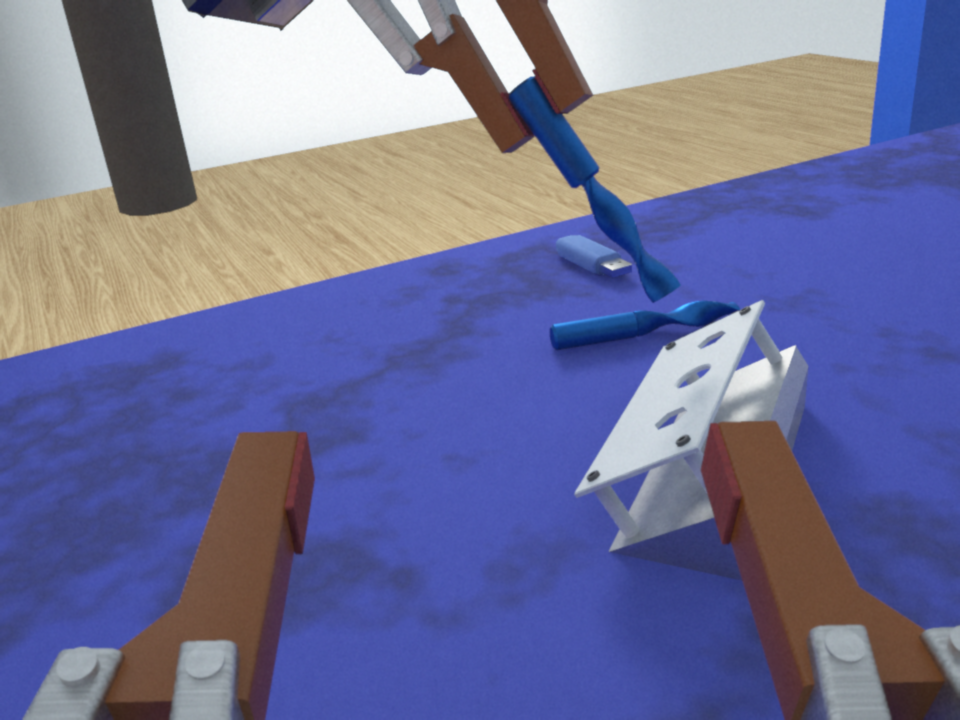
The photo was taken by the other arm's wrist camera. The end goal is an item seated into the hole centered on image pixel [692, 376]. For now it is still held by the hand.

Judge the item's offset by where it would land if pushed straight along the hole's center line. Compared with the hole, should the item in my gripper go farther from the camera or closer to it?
It should go closer to the camera.
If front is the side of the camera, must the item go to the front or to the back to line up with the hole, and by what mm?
To the front, 13.2 mm.
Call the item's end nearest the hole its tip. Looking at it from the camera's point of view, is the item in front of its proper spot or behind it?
behind
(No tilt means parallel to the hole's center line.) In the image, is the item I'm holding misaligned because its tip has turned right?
Yes
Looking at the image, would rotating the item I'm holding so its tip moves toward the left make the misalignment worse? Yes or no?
No
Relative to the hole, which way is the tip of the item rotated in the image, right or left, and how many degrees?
Right, 2 degrees
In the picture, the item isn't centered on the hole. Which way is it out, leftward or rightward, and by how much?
Rightward, 7.3 mm
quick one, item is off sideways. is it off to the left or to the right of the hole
to the right
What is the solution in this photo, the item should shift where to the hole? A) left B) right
A
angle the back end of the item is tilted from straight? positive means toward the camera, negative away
-2°
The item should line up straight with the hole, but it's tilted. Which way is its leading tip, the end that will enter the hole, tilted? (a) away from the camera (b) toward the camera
b
